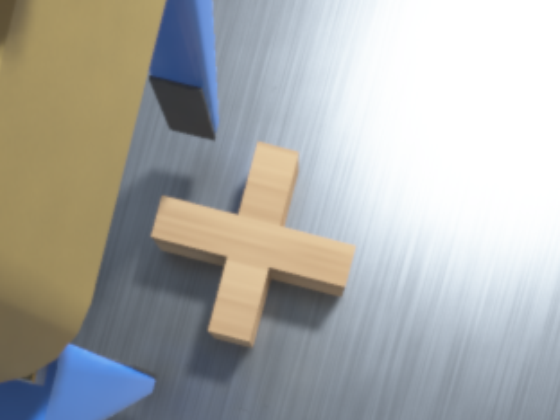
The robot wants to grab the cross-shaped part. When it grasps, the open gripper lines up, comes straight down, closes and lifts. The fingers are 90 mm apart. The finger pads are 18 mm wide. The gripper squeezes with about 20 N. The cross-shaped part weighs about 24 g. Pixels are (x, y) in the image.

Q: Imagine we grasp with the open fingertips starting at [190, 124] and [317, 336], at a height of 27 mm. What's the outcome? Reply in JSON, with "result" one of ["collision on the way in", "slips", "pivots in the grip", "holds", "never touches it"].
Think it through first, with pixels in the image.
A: Way in: clear.
Between the pads: nothing. They close 8 mm short of it.
Answer: {"result": "never touches it"}
